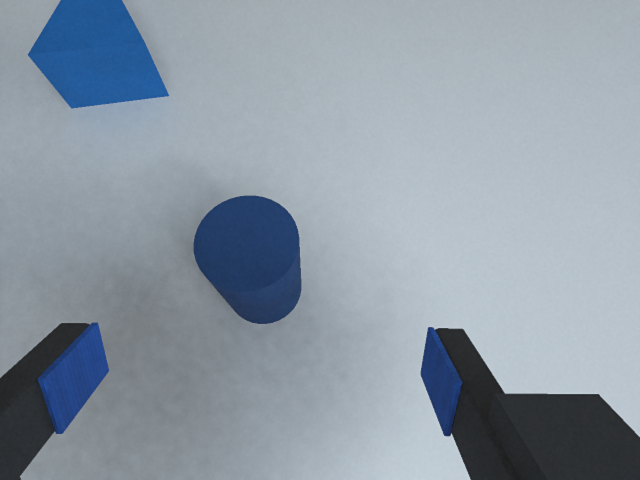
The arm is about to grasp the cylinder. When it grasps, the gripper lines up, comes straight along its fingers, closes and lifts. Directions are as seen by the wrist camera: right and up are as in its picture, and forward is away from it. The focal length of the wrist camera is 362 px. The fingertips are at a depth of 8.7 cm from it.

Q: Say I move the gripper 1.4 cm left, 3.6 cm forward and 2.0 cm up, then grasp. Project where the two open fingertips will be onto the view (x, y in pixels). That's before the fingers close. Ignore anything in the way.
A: (126, 254) and (352, 259)

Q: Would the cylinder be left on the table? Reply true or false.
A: false

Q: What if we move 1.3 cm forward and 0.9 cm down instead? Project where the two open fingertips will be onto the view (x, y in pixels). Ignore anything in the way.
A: (133, 365) and (409, 368)

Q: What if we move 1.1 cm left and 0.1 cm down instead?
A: (55, 350) and (376, 354)

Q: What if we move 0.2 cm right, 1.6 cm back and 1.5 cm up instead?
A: (63, 294) and (456, 300)

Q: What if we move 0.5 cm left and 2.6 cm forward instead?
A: (138, 322) and (384, 325)

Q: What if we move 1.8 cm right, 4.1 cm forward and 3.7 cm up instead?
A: (224, 206) and (440, 211)
